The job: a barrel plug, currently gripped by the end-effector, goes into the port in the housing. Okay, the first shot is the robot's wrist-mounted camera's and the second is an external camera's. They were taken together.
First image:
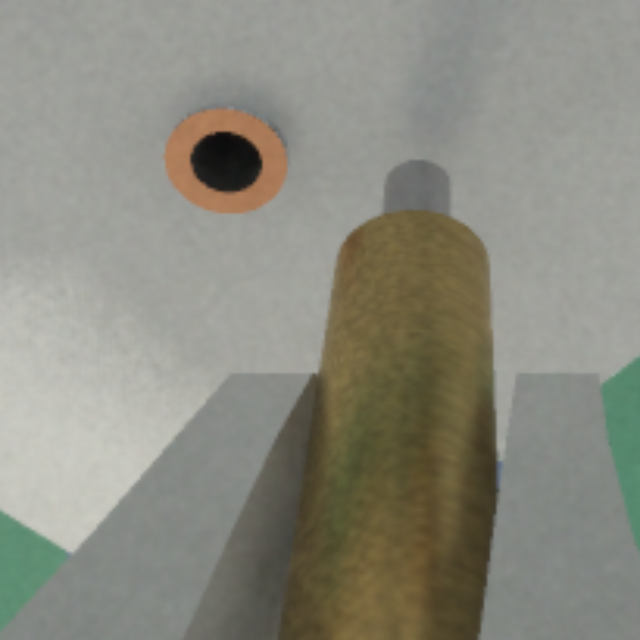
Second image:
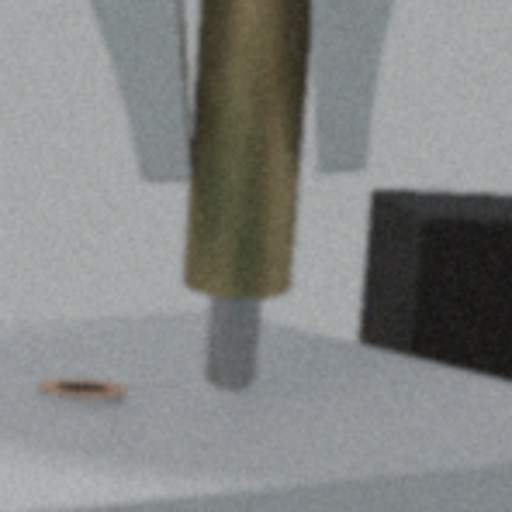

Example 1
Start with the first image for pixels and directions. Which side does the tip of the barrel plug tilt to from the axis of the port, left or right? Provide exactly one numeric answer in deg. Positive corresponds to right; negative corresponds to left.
-3

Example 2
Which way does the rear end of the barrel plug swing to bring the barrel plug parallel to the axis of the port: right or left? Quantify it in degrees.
Left, 3 degrees

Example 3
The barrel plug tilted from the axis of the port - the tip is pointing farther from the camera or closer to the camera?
Closer

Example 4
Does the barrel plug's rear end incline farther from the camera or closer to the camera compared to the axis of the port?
Farther

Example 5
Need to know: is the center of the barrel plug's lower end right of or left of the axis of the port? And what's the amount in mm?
Right, 15.4 mm

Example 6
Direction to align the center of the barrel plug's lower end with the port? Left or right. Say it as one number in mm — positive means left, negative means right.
+15.4
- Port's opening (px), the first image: (226, 162)
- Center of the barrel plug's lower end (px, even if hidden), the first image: (418, 181)
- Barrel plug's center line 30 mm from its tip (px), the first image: (401, 490)
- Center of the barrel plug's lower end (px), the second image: (229, 385)
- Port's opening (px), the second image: (82, 387)
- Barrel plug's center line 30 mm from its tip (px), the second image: (250, 99)
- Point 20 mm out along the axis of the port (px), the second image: (92, 198)
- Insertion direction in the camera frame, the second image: [-0.06, 0.93, 0.35]
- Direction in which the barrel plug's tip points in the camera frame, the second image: [-0.05, 0.88, 0.48]
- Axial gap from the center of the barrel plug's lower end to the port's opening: 1.7 mm
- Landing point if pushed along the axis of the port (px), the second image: (228, 400)
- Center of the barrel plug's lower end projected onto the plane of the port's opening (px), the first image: (419, 171)
